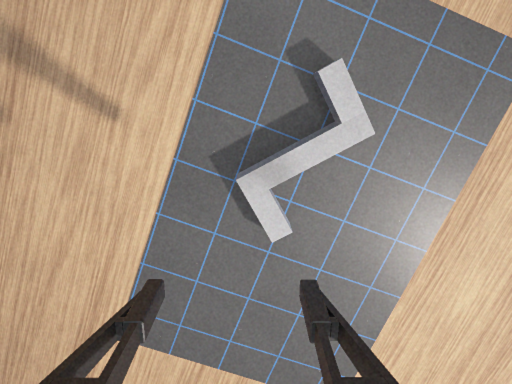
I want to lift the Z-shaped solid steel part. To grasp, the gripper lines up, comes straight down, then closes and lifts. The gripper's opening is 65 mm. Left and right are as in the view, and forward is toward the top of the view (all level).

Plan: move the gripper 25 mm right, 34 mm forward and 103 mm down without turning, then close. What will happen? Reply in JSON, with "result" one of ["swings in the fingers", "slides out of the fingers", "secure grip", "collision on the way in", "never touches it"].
{"result": "secure grip"}
